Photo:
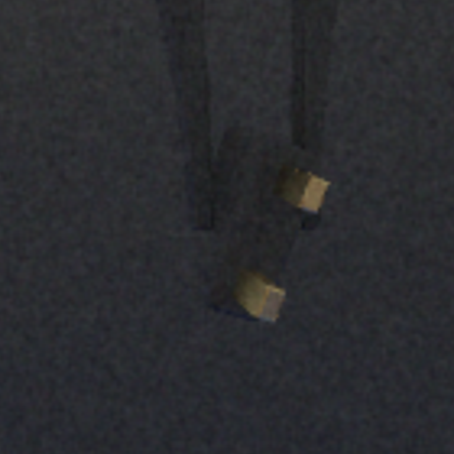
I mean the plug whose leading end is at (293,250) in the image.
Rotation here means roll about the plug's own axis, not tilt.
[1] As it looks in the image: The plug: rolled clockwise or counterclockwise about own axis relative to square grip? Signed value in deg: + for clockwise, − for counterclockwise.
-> +19
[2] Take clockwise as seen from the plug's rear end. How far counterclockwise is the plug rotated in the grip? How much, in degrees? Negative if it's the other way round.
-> +19
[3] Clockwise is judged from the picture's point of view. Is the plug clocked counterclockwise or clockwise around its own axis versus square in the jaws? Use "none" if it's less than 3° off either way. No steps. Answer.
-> clockwise
